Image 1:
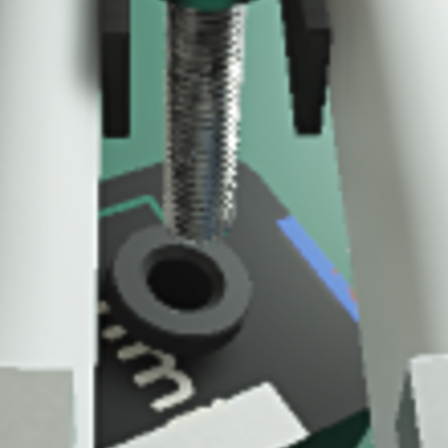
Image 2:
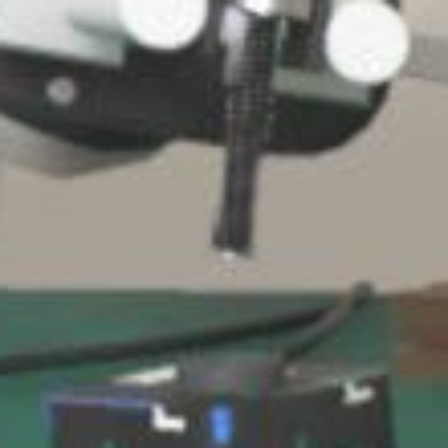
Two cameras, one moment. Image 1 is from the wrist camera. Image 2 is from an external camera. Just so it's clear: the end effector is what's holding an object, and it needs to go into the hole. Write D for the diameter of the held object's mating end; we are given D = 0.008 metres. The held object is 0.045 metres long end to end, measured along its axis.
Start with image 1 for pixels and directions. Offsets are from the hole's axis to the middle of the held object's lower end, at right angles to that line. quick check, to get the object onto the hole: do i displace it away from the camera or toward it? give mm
away from the camera, 5.2 mm
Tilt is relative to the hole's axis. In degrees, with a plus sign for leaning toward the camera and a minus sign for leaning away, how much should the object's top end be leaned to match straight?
-5°
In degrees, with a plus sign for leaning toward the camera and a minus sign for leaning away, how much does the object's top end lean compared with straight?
+5°
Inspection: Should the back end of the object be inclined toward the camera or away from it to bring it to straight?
The back end should be inclined 5° away from the camera.
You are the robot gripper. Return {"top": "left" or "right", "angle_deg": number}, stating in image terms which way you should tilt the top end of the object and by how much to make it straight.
{"top": "right", "angle_deg": 12}
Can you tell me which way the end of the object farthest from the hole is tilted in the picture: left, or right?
Left
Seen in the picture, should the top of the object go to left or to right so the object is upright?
right
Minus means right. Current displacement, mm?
0.9 mm
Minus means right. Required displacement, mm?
-0.9 mm
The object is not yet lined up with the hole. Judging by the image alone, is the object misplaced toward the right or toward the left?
Toward the left
